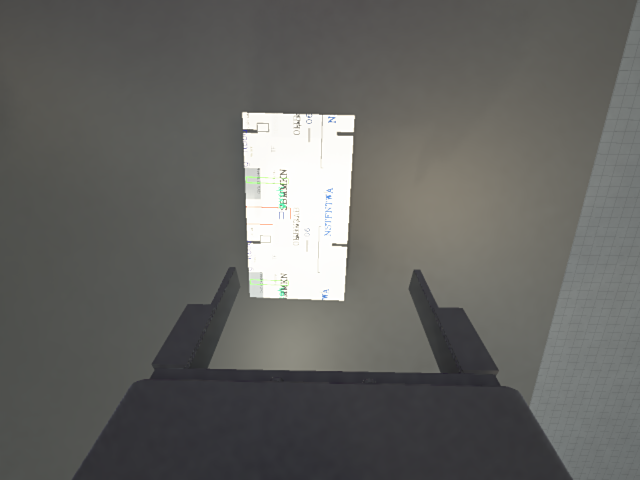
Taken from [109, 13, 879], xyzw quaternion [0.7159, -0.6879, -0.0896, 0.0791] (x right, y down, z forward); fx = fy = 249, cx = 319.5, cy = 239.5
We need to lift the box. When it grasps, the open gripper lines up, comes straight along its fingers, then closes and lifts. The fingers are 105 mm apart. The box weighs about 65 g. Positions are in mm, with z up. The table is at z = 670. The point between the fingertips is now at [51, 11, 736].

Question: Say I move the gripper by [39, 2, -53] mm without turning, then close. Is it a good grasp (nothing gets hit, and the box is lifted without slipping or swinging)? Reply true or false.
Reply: false

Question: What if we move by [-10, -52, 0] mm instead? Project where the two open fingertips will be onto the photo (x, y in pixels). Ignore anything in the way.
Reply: [322, 295] and [493, 298]

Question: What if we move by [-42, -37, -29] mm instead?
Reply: [301, 315] and [440, 317]
